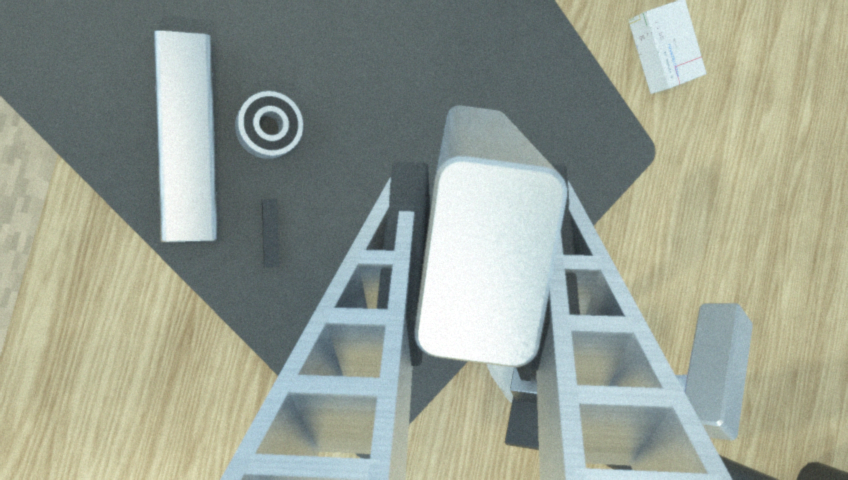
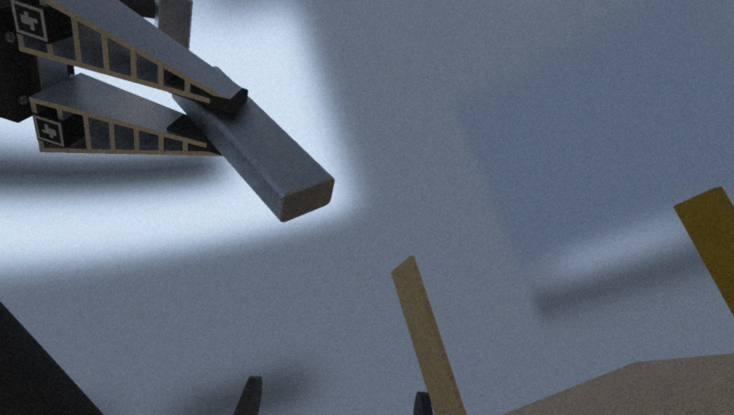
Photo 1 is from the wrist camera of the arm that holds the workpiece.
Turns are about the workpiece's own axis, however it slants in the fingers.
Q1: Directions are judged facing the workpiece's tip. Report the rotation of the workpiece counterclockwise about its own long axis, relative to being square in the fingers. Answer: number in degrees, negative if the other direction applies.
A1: 7
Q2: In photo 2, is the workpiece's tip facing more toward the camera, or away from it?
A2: Toward
